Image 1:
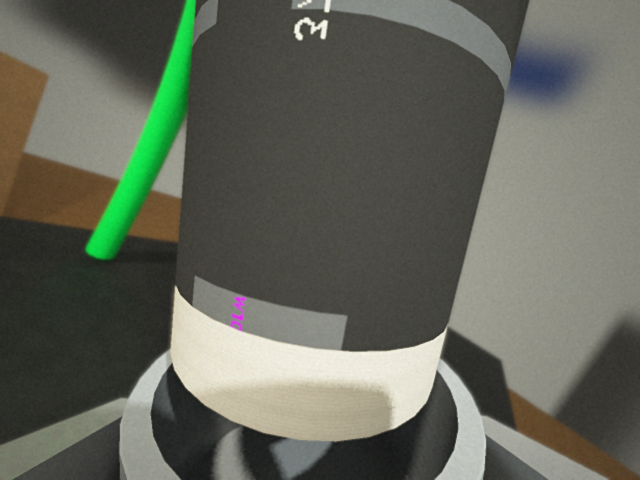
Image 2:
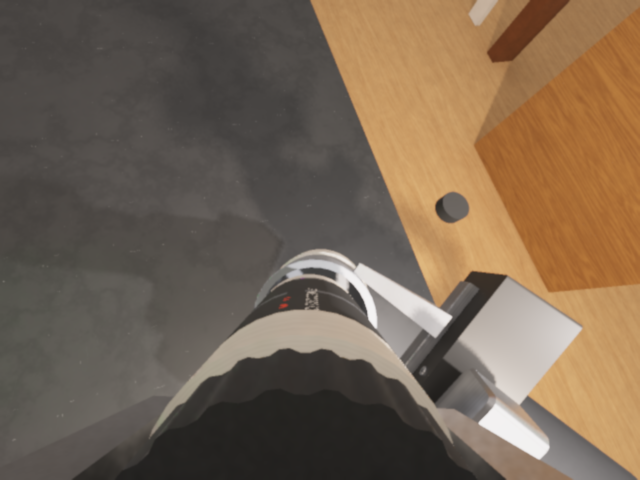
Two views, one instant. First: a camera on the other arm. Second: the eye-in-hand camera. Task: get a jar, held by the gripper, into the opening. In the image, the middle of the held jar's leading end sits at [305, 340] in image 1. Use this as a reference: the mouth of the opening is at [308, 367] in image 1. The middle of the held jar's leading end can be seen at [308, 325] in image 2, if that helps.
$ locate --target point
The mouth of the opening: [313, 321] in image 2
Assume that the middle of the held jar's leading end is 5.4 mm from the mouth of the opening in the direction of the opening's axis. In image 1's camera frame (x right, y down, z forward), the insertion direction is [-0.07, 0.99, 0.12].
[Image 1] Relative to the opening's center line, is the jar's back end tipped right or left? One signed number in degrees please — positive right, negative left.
5.2

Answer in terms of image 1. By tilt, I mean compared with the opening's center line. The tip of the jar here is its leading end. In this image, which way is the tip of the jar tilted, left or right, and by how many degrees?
Left, 5.2 degrees

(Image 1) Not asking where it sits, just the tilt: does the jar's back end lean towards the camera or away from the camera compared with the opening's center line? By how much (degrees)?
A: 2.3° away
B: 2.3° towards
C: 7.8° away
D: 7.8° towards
B

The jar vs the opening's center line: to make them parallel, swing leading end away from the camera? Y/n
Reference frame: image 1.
No

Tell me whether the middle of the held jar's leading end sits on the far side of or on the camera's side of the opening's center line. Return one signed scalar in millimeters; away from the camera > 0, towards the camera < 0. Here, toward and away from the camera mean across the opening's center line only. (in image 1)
1.6

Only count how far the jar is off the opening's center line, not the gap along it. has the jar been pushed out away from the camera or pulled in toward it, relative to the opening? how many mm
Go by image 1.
pushed out away from the camera, 1.6 mm
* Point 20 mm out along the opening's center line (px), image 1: [314, 280]
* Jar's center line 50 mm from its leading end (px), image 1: [342, 107]
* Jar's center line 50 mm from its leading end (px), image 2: [306, 369]
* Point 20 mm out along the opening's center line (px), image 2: [310, 336]
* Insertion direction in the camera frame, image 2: [0.06, -0.03, 1.00]
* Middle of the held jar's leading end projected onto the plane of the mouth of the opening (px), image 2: [309, 321]
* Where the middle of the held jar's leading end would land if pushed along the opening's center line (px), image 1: [303, 362]

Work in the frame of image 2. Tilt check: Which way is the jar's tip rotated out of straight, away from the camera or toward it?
The tip is rotated 4.0° away from the camera.
